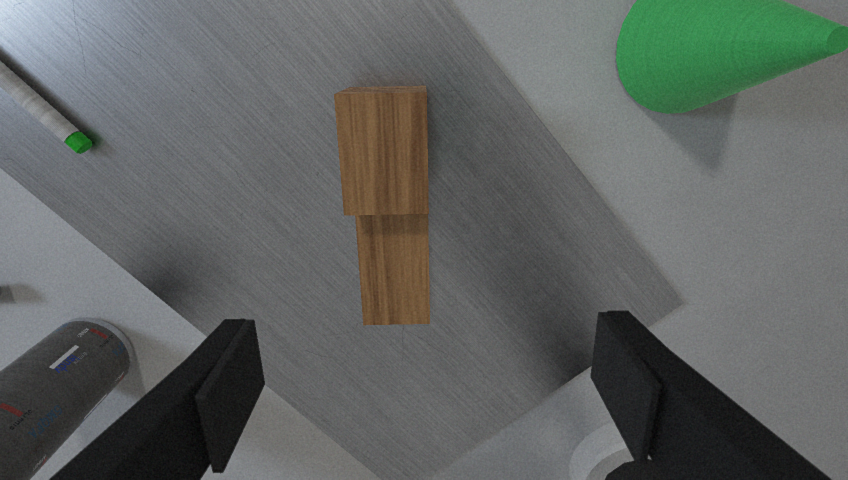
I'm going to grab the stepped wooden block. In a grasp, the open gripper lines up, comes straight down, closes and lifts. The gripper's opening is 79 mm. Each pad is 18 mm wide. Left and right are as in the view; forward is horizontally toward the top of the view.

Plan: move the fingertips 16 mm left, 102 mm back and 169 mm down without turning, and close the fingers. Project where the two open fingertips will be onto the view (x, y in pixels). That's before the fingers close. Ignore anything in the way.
[335, 337] and [459, 334]

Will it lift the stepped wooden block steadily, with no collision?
No

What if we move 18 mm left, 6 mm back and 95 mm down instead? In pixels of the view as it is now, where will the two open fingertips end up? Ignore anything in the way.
[288, 236] and [474, 232]

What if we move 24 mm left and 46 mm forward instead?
[117, 158] and [506, 149]
